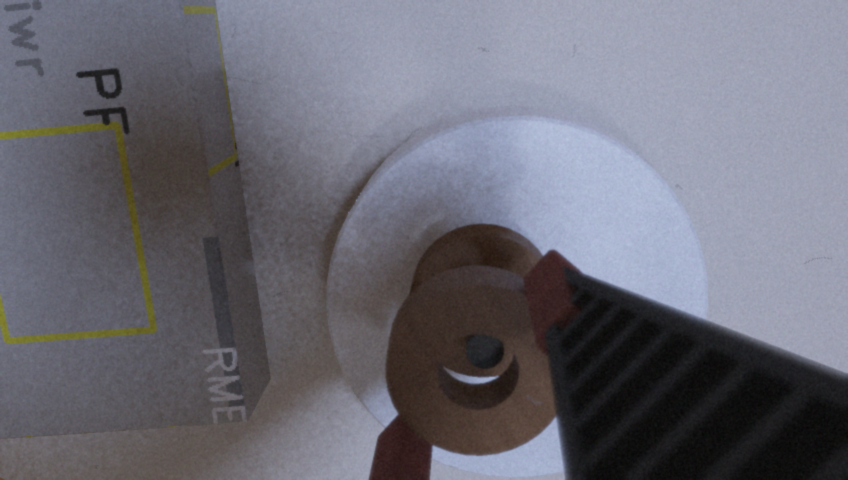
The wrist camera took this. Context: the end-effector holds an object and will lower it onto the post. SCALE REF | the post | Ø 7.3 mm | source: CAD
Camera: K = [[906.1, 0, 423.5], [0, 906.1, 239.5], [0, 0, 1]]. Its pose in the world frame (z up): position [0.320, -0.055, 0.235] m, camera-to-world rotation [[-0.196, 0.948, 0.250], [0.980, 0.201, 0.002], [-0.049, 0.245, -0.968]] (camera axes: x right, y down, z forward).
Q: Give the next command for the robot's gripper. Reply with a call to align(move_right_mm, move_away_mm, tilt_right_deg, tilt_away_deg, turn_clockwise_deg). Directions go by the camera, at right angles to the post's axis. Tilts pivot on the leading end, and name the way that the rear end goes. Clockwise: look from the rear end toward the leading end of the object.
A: align(1.7, 1.5, -2, -2, 0)

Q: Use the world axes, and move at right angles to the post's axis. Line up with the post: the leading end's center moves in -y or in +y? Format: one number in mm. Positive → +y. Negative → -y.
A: 2

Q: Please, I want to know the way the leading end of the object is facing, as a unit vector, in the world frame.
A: [-0.02, -0.03, -1.00]

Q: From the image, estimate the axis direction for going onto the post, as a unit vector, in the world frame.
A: [0.00, 0.00, -1.00]

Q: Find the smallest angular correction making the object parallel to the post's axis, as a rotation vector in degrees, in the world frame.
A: [2, -1, 0]
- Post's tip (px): (485, 351)
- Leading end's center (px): (475, 348)
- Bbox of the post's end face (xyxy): [466, 333, 504, 368]
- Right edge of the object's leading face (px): (563, 344)
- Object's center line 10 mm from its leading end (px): (477, 370)
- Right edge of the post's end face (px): (504, 350)
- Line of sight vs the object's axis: 23°
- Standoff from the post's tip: 2 mm
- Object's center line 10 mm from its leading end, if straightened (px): (476, 368)
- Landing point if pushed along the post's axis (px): (475, 343)
